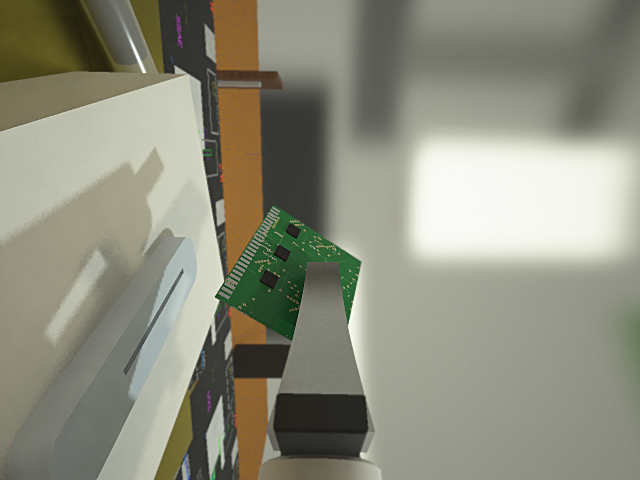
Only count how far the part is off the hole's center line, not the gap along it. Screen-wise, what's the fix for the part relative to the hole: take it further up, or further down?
Take it further down on the screen.

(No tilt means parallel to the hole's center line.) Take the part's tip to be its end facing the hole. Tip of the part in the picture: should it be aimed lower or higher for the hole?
lower

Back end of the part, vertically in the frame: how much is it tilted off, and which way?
30°, down

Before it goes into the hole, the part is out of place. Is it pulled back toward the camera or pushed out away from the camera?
Pulled back

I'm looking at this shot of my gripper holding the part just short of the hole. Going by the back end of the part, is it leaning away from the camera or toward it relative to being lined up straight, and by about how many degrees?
Away from the camera, 15°
